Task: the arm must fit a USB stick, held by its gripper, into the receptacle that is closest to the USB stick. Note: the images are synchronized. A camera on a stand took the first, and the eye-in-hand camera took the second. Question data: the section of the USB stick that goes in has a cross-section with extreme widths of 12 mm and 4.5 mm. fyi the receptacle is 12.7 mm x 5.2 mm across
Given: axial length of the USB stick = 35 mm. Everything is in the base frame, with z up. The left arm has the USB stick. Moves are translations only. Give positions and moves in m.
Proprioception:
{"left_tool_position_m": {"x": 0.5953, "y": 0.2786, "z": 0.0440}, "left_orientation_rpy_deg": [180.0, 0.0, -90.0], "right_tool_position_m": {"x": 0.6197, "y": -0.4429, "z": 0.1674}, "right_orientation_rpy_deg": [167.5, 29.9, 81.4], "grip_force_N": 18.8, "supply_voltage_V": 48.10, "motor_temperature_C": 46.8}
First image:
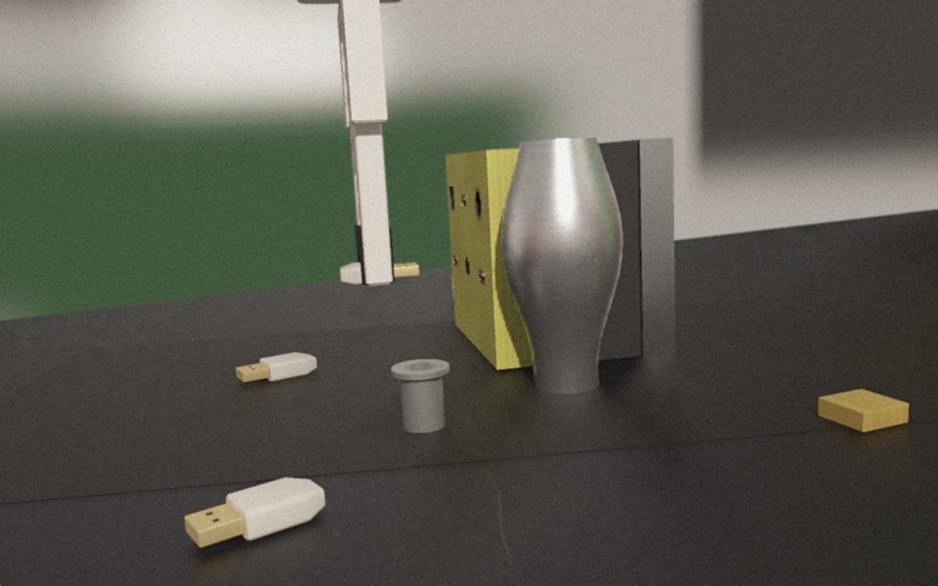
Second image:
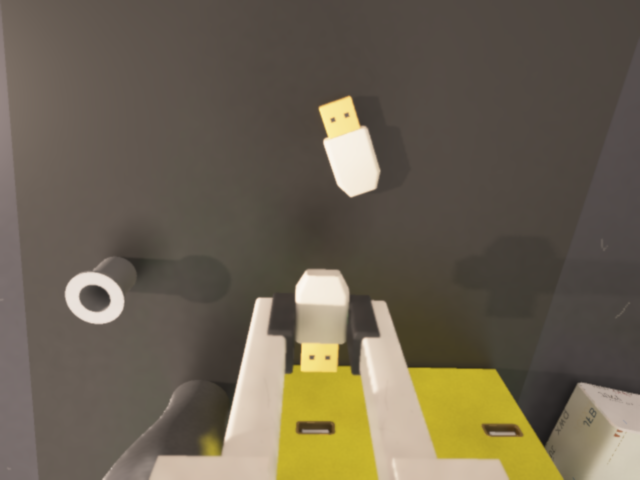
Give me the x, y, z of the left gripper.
{"x": 0.5953, "y": 0.2786, "z": 0.0440}
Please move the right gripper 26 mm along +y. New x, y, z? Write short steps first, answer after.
Now at {"x": 0.6197, "y": -0.4429, "z": 0.1674}
Move by {"x": 0.0000, "y": 0.0260, "z": 0.0000}
x: 0.6197 + 0.0000 = 0.6197
y: -0.4429 + 0.0260 = -0.4169
z: 0.1674 + 0.0000 = 0.1674
So: {"x": 0.6197, "y": -0.4169, "z": 0.1674}
